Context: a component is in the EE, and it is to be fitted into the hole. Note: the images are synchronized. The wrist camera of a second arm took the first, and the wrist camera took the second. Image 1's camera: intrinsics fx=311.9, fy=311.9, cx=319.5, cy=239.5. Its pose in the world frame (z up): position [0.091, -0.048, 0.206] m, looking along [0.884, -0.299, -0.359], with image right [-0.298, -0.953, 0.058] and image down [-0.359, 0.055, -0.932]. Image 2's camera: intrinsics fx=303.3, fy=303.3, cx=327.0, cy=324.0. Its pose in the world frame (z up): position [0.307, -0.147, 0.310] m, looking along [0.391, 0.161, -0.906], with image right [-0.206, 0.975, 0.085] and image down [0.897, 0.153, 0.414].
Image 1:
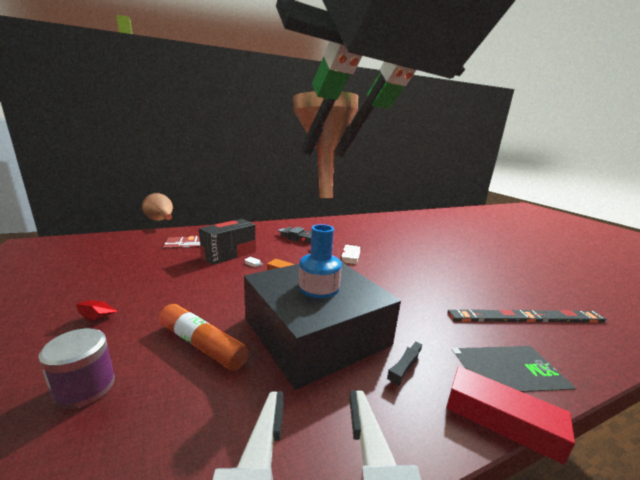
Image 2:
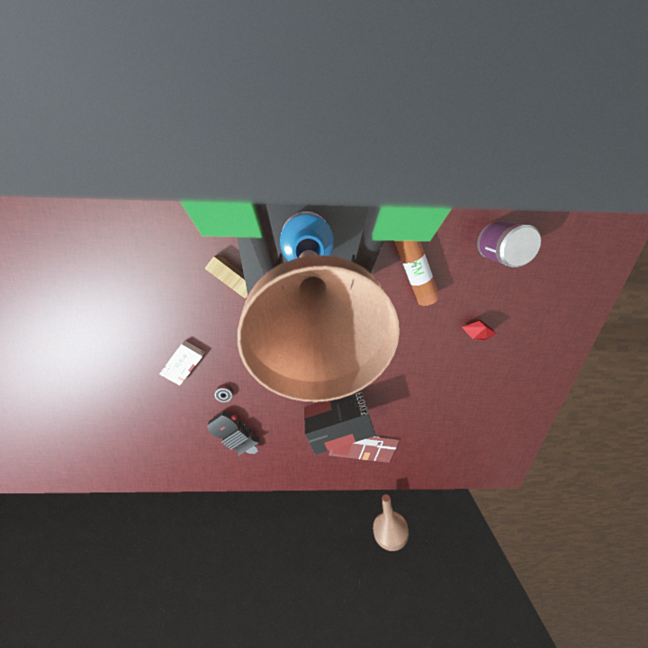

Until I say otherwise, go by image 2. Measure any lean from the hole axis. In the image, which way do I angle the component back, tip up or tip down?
Tip down
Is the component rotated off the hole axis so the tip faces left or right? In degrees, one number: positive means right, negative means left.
-1
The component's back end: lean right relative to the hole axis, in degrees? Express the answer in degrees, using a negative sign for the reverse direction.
+1
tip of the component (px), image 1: [325, 197]
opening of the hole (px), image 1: [322, 227]
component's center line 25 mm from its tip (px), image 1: [325, 167]
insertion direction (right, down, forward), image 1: [-0.06, 0.93, 0.36]
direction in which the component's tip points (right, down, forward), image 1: [0.01, 0.96, 0.27]
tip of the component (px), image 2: [309, 260]
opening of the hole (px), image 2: [308, 251]
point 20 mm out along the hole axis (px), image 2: [309, 258]
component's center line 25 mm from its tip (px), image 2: [311, 277]
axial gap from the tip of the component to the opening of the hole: 28 mm
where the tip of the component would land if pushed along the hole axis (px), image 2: [307, 250]
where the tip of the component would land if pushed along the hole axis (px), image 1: [323, 228]
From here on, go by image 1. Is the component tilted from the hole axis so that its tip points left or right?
right
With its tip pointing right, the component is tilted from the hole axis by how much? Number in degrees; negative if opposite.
+4
